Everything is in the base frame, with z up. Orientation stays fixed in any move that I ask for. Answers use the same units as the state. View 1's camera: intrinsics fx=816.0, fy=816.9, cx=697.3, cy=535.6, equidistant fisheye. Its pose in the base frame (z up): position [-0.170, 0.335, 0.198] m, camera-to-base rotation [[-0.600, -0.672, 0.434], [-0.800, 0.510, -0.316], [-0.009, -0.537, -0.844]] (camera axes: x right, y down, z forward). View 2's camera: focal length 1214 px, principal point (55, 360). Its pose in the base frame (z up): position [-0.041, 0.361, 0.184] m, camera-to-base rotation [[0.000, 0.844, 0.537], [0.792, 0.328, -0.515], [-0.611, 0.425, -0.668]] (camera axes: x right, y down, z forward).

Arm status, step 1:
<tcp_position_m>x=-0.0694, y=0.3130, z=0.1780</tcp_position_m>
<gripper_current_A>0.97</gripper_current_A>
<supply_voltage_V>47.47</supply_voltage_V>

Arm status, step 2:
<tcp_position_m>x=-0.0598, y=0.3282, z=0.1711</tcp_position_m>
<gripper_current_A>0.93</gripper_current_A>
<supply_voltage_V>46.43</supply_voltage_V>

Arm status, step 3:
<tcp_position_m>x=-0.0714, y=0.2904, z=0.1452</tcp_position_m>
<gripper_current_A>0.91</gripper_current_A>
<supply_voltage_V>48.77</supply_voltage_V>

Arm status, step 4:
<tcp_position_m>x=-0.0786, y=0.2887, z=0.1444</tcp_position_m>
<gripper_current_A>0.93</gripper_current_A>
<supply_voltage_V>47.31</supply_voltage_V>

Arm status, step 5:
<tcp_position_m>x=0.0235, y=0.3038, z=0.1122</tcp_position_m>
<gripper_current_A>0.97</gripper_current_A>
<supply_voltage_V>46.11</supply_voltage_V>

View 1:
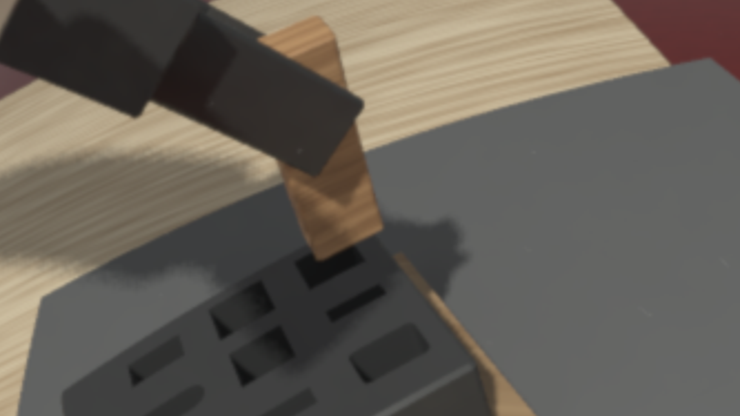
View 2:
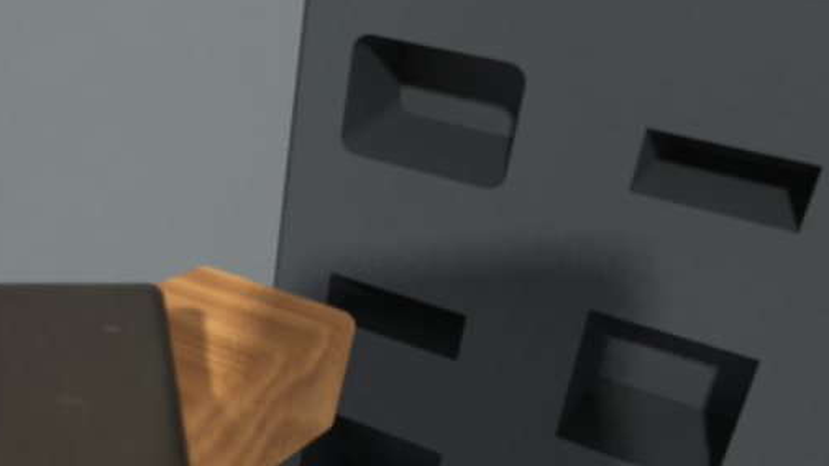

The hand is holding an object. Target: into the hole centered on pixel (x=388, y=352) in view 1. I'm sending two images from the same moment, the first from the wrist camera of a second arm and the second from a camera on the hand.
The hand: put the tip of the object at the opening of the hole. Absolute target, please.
x=0.0041, y=0.3067, z=0.0801
